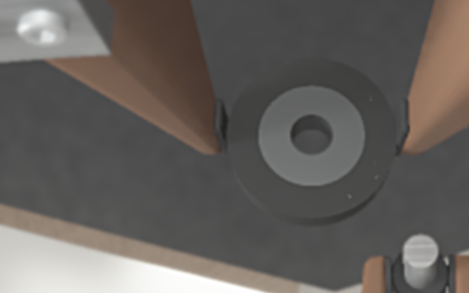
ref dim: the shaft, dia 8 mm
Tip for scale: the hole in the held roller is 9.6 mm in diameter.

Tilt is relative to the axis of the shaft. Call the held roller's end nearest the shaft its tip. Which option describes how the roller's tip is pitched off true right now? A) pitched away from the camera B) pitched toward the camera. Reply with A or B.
A
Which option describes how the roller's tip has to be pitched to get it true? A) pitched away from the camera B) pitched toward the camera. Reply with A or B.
B
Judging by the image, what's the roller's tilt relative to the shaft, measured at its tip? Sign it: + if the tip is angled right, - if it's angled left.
-6.9°
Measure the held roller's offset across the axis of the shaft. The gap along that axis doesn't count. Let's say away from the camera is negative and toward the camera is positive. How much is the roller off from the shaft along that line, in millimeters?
-26.9 mm
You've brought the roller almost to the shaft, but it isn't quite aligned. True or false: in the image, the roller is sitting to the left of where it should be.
True
